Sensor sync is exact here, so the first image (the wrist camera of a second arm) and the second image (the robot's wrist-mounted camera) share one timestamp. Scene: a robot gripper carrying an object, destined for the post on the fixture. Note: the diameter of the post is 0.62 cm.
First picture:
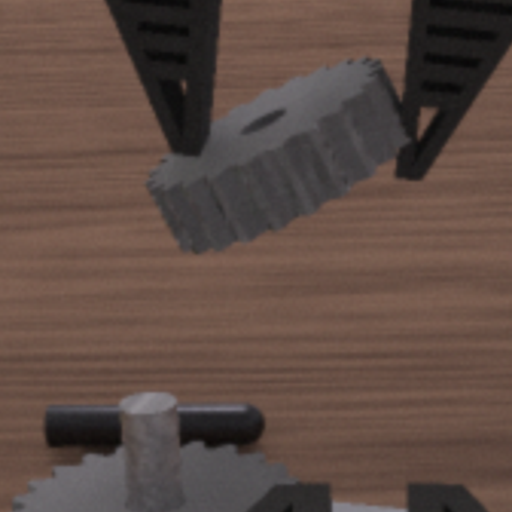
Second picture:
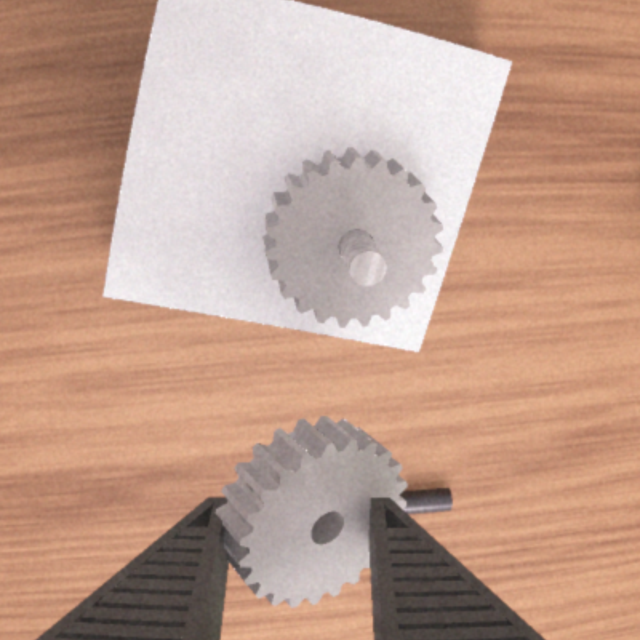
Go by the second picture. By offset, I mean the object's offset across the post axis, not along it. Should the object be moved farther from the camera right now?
No
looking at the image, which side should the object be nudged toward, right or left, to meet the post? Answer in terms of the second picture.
right
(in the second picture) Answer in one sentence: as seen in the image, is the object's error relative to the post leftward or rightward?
Its error is leftward.
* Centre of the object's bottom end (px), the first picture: (296, 184)
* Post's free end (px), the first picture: (148, 403)
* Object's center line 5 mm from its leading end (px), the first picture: (278, 149)
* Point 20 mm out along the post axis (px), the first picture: (135, 230)
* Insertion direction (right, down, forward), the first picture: [0.03, 0.96, 0.28]
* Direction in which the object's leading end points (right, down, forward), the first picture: [0.44, 0.86, 0.26]
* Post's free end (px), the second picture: (368, 268)
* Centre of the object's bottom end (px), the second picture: (300, 500)
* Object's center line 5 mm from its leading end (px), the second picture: (315, 515)
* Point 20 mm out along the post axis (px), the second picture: (393, 317)
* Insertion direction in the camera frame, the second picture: [-0.13, -0.47, 0.87]
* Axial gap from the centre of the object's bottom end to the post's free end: 13.2 mm
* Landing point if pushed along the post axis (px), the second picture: (292, 458)
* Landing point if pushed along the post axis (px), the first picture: (301, 285)
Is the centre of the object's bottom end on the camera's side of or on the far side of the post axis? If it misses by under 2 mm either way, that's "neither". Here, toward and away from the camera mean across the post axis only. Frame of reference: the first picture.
Far side
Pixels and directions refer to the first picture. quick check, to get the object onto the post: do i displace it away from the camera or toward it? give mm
toward the camera, 34.7 mm
